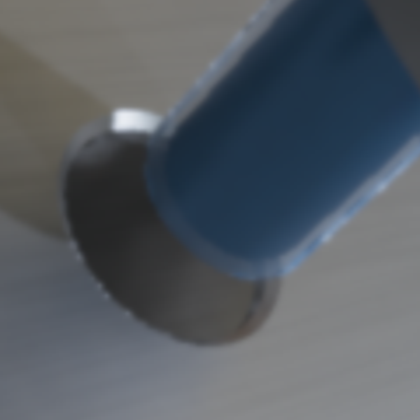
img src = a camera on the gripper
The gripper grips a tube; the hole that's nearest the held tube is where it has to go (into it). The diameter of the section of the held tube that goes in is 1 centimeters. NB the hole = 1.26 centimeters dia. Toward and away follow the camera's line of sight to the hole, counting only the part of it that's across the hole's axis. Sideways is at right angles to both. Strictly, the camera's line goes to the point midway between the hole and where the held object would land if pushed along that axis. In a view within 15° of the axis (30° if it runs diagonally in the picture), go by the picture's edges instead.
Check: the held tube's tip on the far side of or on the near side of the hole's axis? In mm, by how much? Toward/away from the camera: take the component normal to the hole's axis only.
Far side, 0.5 mm
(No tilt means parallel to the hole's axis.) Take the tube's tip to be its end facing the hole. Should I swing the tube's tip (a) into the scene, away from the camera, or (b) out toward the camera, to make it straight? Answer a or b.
a
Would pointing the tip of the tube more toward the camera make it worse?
Yes
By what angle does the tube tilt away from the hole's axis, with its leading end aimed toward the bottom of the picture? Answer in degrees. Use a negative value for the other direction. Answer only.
3.8
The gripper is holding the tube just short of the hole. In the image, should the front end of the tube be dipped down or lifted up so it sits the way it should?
up
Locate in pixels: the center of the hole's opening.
(176, 229)
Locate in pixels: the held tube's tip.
(220, 206)
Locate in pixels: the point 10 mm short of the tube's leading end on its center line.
(325, 100)
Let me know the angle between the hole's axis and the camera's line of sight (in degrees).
42.0°
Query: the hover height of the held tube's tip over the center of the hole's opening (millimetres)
3.5 mm
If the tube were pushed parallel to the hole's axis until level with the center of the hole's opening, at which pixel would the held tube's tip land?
(187, 233)
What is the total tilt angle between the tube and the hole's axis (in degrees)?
6.9°
